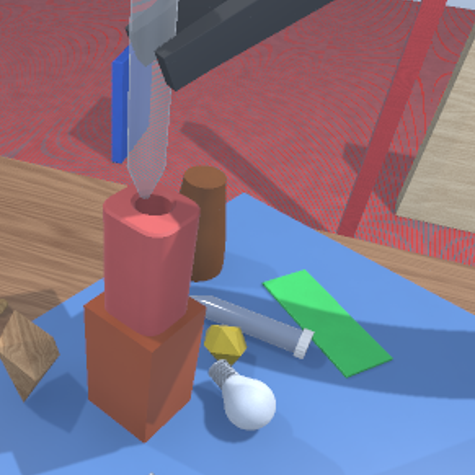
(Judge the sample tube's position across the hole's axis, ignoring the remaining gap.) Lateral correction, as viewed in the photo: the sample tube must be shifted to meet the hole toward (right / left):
Right
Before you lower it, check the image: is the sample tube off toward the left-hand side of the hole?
Yes
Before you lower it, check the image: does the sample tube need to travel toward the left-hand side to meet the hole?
No
